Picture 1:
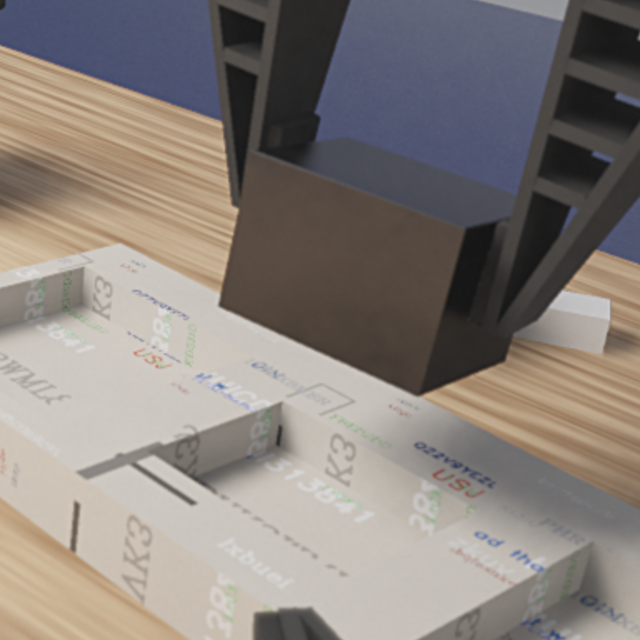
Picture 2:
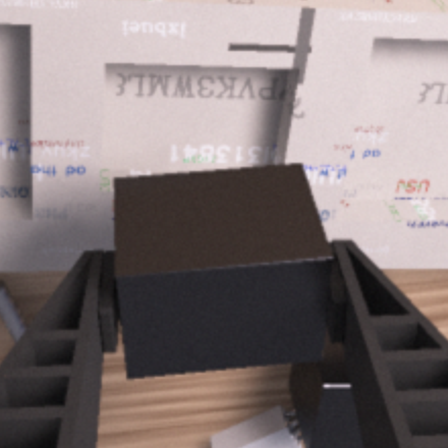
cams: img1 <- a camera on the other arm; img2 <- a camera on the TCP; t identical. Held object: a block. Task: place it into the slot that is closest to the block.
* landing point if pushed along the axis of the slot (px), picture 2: [196, 156]

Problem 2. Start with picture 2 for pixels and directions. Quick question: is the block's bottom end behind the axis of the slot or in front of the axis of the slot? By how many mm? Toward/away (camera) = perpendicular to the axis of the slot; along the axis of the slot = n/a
6 mm behind

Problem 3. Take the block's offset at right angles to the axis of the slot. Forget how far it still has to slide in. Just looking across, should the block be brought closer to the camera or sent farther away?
closer

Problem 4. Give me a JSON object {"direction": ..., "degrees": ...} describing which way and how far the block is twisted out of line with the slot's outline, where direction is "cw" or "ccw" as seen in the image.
{"direction": "ccw", "degrees": 7.0}
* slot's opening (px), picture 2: [197, 131]
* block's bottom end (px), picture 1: [360, 335]
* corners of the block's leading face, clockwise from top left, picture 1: [217, 307], [312, 282], [504, 362], [418, 398]
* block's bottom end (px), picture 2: [209, 221]
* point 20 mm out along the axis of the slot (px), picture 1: [330, 364]

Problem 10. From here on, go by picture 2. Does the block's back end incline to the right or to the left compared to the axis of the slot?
left

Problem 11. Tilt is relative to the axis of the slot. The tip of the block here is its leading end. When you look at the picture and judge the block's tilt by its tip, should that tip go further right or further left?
The tip should go further left.

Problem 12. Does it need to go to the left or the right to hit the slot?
right

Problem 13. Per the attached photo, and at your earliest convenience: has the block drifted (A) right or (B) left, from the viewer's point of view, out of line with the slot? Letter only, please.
B
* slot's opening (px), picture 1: [309, 480]
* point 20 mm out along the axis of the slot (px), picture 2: [209, 184]
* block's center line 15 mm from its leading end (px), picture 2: [218, 279]

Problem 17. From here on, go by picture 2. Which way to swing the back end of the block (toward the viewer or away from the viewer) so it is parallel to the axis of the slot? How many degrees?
5.7° toward

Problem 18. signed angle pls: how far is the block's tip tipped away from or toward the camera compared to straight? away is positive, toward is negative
-5.7°
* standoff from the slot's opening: 23 mm
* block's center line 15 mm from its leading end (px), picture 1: [384, 240]
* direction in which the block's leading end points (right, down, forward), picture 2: [-0.10, -0.55, 0.83]
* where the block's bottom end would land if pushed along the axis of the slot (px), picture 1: [335, 468]
